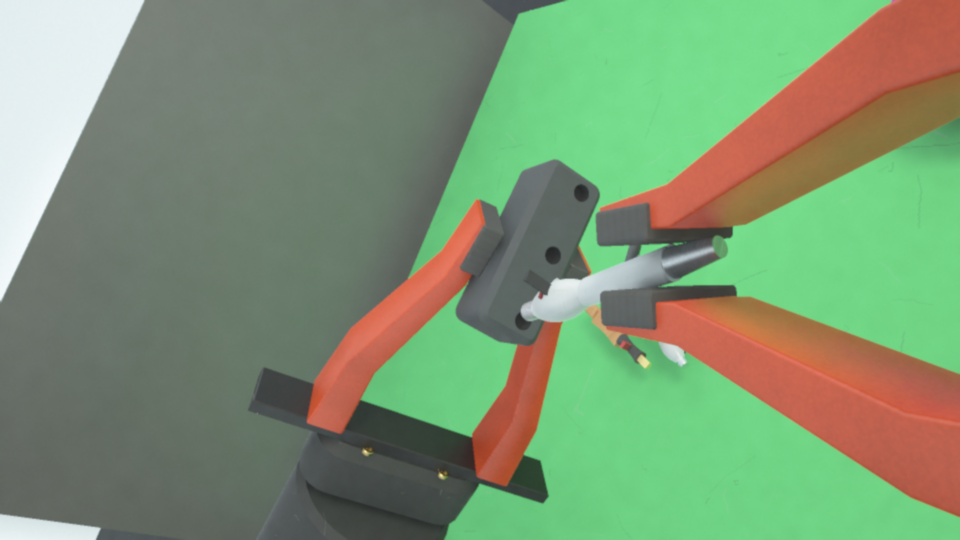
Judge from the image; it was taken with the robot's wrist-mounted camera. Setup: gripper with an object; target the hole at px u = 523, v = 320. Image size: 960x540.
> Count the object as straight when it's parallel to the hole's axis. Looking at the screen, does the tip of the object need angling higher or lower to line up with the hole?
Higher

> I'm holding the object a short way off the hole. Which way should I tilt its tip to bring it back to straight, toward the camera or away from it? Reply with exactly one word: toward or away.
away

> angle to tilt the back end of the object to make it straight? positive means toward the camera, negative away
+7°

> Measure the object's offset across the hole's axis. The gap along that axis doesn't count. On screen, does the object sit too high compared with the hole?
Yes

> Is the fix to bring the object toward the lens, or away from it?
Away from the lens, 11.4 mm.

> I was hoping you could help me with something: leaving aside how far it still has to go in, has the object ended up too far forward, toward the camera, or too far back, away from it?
forward
